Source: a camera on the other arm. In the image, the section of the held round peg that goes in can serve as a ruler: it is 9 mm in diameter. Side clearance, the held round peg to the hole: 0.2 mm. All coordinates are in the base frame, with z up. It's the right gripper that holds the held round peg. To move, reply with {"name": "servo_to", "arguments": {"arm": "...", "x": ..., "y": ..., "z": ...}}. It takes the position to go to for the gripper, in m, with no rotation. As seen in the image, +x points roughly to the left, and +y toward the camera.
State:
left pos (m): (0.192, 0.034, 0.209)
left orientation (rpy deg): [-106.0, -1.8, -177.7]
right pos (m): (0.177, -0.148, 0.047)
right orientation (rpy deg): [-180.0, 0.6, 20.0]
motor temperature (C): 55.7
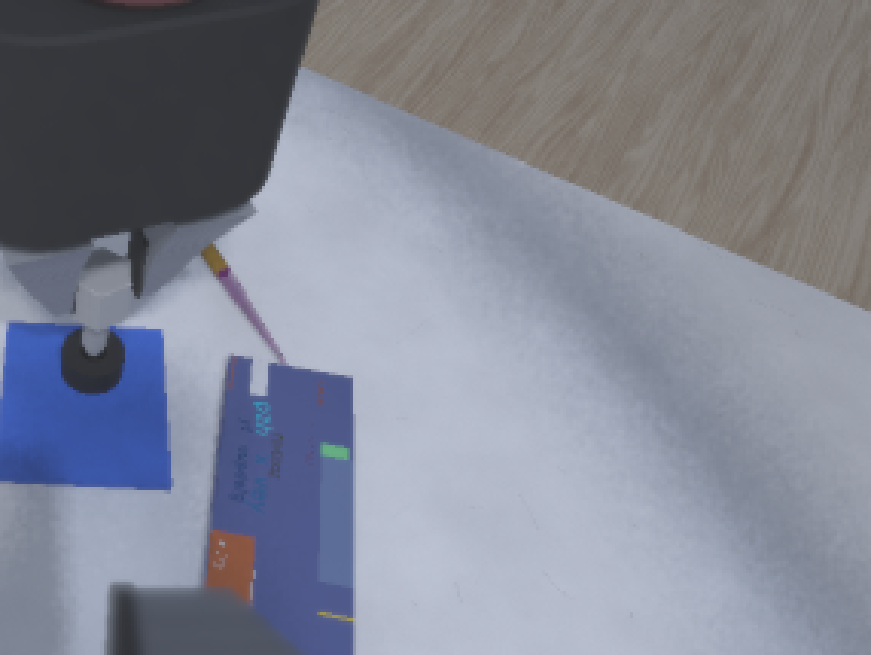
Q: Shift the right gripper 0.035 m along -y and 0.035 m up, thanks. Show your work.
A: Now at (0.177, -0.148, 0.047)
Move by (0.000, -0.035, 0.035)
x: 0.177 + 0.000 = 0.177
y: -0.148 - 0.035 = -0.183
z: 0.047 + 0.035 = 0.082
Answer: {"name": "servo_to", "arguments": {"arm": "right", "x": 0.177, "y": -0.183, "z": 0.082}}
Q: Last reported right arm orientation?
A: [-180.0, 0.6, 20.0]
